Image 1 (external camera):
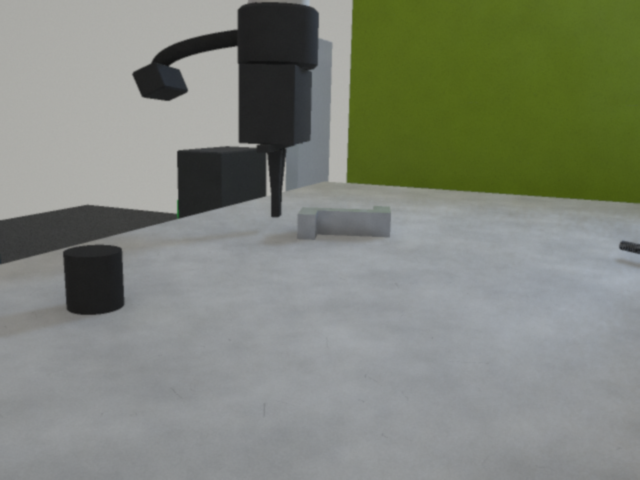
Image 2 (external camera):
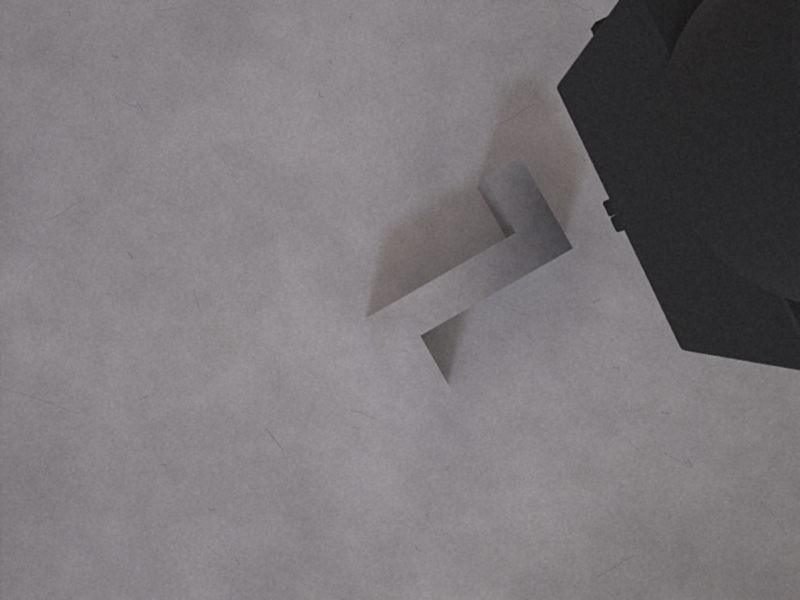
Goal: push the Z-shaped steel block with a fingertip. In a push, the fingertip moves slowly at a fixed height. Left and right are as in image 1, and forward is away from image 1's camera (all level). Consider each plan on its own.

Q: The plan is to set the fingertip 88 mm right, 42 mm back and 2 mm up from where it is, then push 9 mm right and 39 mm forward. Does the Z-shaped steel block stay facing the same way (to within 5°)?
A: No

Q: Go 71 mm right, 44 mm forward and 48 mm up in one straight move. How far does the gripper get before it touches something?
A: All the way

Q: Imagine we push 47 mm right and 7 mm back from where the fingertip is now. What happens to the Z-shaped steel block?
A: It slides along with almost no turn.

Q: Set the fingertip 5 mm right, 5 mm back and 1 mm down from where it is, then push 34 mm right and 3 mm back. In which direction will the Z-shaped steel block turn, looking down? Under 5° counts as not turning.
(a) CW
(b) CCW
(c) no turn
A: c

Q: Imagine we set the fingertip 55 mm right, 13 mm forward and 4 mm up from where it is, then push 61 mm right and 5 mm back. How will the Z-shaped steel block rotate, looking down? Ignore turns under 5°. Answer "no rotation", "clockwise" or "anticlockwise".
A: clockwise

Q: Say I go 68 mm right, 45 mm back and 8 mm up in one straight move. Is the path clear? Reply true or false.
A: false

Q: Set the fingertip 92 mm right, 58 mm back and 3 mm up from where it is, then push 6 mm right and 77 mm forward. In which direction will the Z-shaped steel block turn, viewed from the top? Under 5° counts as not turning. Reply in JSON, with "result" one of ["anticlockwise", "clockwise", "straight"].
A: {"result": "anticlockwise"}

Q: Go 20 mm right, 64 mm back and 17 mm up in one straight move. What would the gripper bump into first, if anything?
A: Nothing

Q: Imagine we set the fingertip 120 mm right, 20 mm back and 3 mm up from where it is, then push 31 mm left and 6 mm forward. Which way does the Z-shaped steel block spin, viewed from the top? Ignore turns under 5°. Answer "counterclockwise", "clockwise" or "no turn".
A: no turn

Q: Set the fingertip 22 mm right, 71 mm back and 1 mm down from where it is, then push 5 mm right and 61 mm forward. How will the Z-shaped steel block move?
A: It slides, and turns clockwise by about 25° (seen from above).

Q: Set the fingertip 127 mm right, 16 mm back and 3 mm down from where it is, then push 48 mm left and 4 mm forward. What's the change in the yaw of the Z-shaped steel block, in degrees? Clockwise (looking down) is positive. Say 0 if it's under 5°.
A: 0

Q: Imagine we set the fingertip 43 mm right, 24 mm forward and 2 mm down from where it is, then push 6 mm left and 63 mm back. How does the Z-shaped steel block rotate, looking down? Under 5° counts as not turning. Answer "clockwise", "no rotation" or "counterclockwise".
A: counterclockwise

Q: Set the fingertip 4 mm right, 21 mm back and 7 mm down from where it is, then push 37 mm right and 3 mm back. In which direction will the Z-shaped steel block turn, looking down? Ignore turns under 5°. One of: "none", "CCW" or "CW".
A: CCW

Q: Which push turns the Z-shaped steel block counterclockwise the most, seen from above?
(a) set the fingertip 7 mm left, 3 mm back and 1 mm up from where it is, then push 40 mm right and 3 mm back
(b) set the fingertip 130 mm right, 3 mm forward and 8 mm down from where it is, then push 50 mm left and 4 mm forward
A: (b)
